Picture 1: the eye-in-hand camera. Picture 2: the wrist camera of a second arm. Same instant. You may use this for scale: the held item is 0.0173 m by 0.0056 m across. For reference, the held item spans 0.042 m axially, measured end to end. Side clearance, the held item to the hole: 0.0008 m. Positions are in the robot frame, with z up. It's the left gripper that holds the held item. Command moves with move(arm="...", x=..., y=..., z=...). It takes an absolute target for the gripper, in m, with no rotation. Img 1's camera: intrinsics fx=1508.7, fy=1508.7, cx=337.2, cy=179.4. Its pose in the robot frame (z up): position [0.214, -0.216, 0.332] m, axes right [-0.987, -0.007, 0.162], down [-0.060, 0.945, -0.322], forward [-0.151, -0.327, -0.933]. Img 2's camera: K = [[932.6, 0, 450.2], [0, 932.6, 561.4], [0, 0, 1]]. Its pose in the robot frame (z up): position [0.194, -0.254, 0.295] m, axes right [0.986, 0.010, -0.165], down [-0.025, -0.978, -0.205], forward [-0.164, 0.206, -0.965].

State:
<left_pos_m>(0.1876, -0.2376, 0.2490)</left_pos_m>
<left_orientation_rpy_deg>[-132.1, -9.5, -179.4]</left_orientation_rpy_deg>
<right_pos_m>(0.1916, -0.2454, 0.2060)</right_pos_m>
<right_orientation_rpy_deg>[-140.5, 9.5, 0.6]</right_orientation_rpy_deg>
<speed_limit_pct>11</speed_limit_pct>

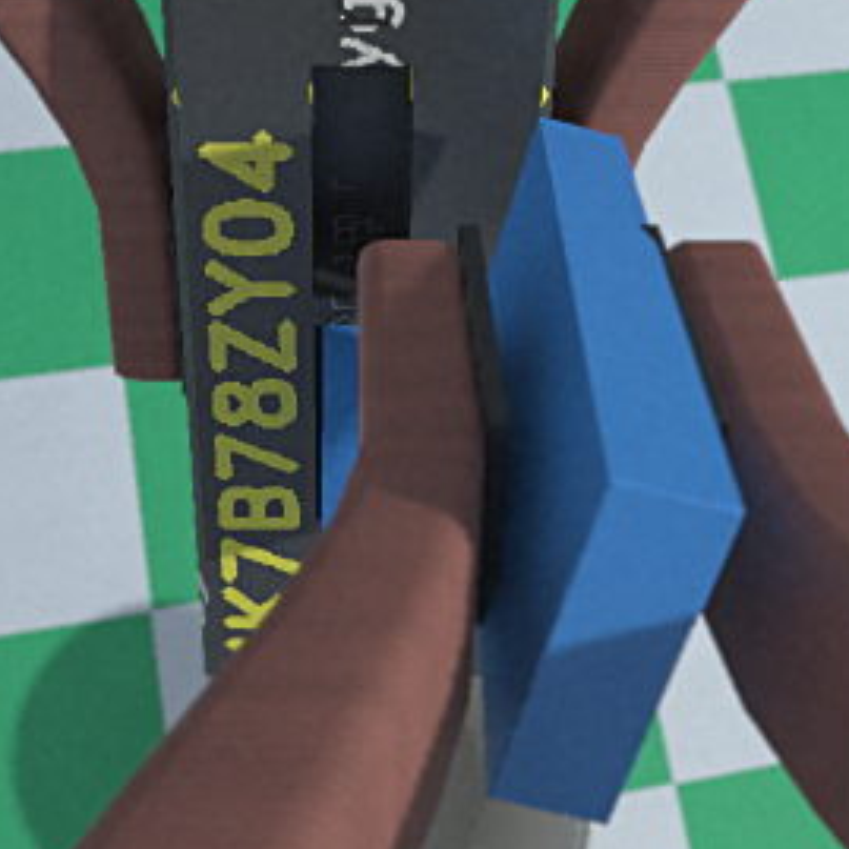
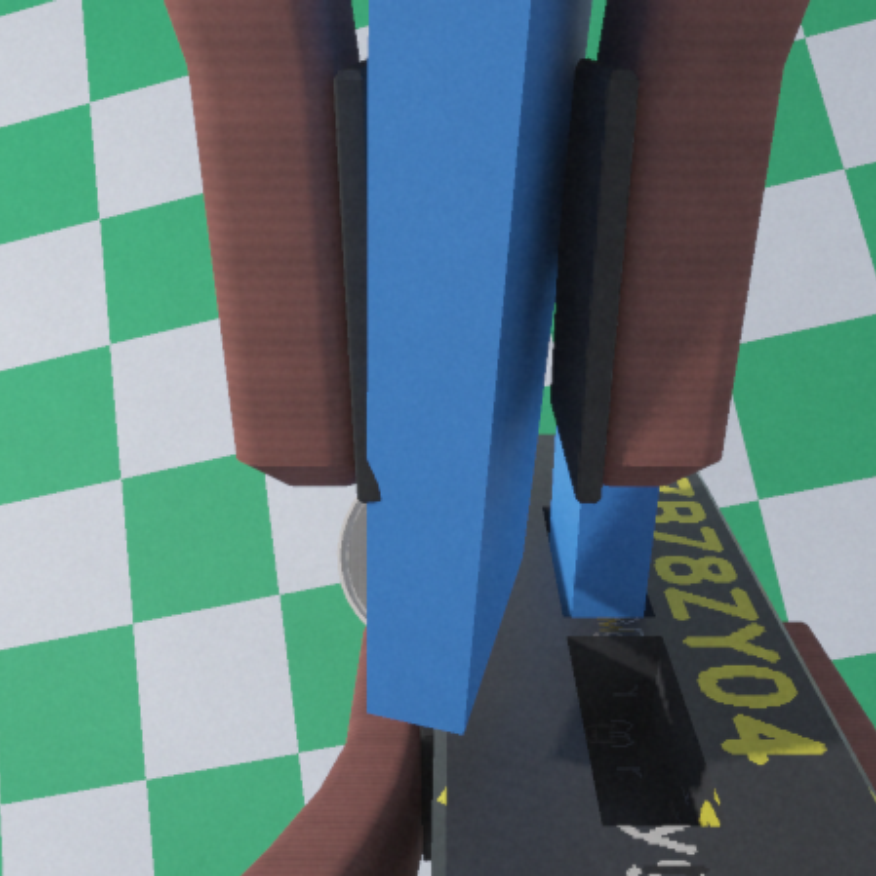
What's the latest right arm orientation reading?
[-140.5, 9.5, 0.6]

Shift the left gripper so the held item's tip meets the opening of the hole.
move(arm="left", x=0.1988, y=-0.2429, z=0.2431)

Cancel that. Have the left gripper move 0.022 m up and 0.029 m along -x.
move(arm="left", x=0.1586, y=-0.2376, z=0.2710)
